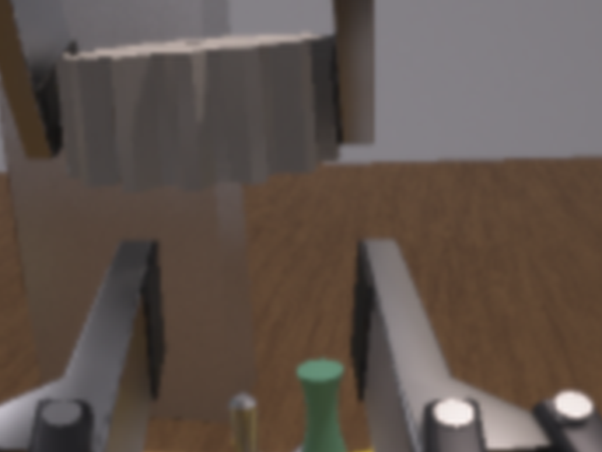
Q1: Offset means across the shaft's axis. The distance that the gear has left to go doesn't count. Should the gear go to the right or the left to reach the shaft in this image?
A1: The right

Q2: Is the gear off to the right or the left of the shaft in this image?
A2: The left

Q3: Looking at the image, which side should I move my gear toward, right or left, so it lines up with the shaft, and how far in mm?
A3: Right, 3 mm
